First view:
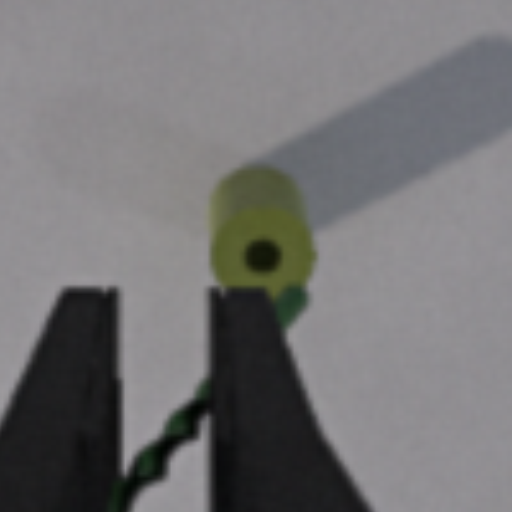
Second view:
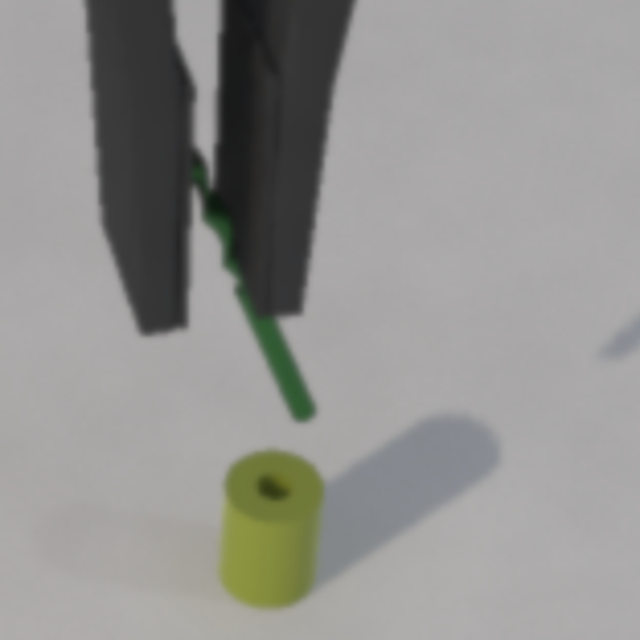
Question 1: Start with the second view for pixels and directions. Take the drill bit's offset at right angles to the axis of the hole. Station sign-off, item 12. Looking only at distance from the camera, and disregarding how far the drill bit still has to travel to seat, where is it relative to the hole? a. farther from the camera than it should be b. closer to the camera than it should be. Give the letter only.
a
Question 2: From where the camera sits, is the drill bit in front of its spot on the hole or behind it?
behind
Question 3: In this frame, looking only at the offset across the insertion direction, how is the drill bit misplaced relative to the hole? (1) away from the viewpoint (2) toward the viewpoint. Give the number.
1
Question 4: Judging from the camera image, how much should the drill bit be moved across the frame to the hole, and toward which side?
2.7 mm toward the left
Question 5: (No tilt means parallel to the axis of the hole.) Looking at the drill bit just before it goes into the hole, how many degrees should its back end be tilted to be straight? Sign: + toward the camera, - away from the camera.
-5°
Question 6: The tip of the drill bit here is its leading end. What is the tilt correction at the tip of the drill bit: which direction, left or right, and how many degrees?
Left, 19°
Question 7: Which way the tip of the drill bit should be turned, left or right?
It should be turned to the left.
